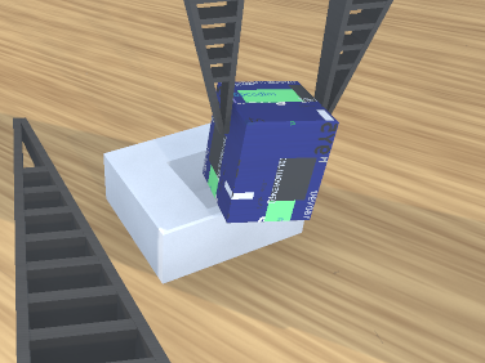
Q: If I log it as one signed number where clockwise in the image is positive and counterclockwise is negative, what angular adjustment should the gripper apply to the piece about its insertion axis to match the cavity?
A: -16°
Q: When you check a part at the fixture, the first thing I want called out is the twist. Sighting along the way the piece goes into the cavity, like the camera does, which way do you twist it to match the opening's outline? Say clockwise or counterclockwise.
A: counterclockwise
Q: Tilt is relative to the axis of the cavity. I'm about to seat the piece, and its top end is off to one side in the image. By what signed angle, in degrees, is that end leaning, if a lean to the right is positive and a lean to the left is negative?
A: 4°
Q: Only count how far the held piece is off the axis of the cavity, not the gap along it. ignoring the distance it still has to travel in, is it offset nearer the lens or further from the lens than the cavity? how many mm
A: nearer the lens, 17 mm
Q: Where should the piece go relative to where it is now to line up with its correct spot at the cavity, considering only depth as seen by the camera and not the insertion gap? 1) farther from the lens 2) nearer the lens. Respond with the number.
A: 1
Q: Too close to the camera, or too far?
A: Too close.
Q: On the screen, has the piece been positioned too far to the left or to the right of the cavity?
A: It has been positioned too far to the right.
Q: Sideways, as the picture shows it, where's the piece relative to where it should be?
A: Too far right
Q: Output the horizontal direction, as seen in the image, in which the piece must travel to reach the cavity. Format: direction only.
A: left
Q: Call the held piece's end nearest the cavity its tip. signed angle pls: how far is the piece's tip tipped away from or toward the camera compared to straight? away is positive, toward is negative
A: -4°
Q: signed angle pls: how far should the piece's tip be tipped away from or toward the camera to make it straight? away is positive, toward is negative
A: +4°
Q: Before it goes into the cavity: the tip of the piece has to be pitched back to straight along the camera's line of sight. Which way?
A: Away from the lens
